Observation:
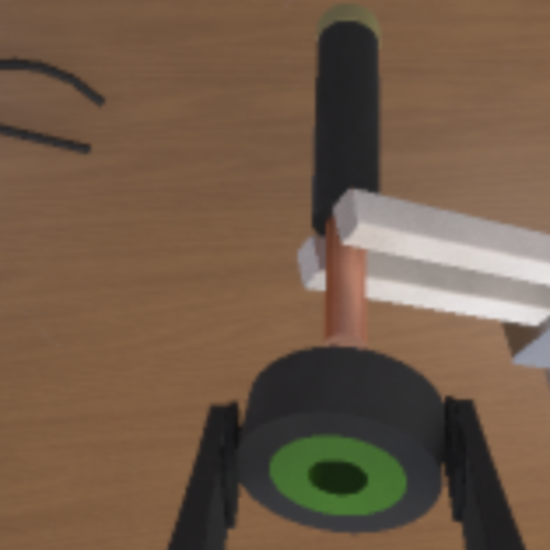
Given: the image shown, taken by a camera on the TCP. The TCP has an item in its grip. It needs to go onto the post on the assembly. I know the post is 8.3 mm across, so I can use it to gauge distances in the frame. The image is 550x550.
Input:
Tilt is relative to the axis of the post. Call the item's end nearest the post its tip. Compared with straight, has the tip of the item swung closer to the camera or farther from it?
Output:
farther

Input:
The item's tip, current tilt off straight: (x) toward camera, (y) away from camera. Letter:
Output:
y

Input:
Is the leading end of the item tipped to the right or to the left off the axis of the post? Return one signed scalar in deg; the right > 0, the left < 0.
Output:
6

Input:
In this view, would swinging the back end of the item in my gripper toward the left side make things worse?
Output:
Yes
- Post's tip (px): x=344, y=346
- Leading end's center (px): x=347, y=409
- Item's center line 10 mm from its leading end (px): x=341, y=453
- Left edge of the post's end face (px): x=323, y=346
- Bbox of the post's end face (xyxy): [323, 334, 366, 357]
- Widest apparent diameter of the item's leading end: 198 px
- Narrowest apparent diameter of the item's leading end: 122 px
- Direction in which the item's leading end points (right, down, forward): [0.11, -0.76, 0.64]
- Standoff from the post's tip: 15 mm
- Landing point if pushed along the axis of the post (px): x=348, y=342
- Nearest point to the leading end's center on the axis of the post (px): x=344, y=413
